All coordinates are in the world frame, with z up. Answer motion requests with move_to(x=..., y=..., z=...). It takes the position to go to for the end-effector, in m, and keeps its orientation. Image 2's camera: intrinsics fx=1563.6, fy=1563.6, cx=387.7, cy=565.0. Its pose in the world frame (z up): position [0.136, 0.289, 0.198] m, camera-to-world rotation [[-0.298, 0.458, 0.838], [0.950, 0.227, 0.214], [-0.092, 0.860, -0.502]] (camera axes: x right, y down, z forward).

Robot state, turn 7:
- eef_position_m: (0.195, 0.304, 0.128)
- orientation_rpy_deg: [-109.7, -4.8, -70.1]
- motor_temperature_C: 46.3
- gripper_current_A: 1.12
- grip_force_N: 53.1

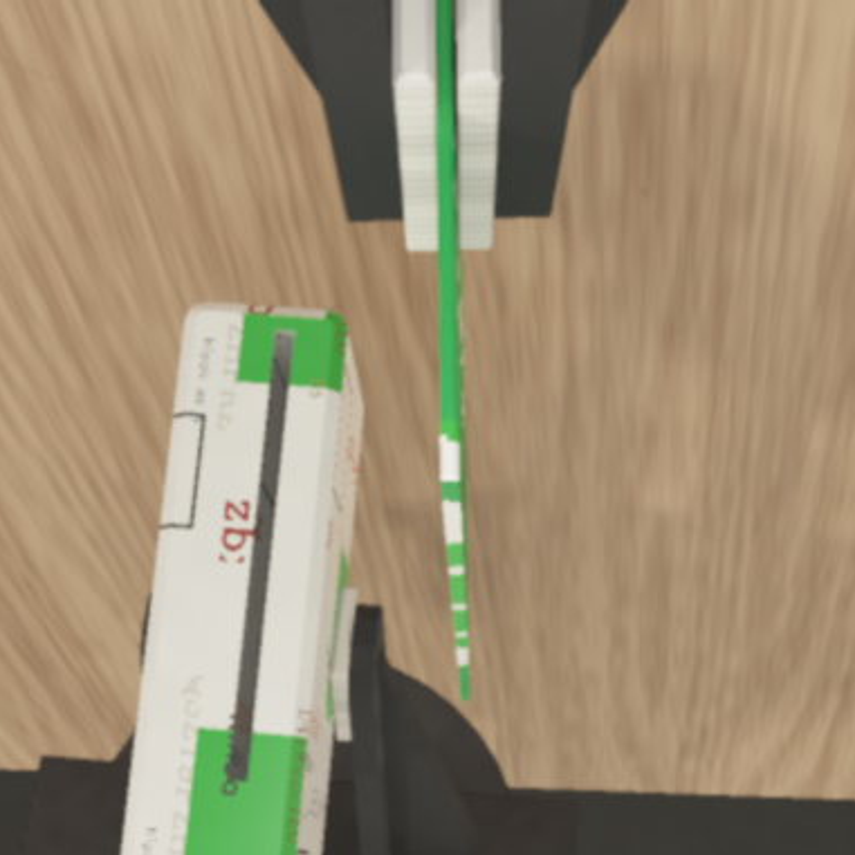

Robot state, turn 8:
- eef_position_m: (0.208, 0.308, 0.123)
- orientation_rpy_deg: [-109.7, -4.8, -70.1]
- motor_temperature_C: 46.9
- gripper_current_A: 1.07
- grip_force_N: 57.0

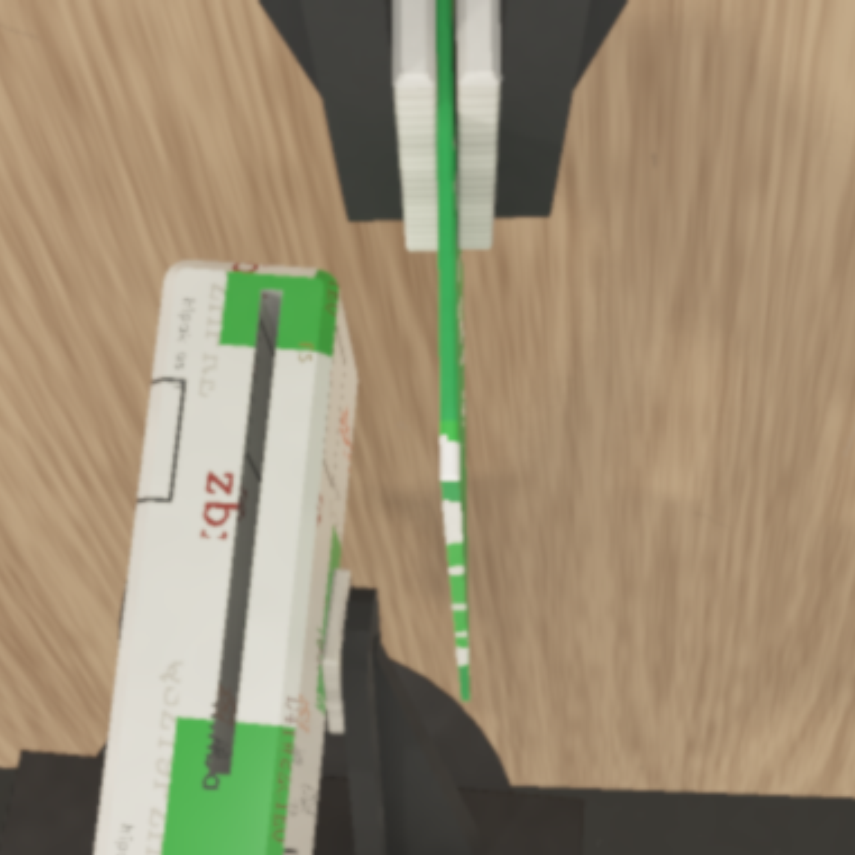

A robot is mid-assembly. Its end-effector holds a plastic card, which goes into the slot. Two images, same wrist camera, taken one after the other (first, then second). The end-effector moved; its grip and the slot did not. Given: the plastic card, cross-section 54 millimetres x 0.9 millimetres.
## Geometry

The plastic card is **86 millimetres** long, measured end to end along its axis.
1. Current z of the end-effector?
0.123

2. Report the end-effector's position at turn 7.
(0.195, 0.304, 0.128)
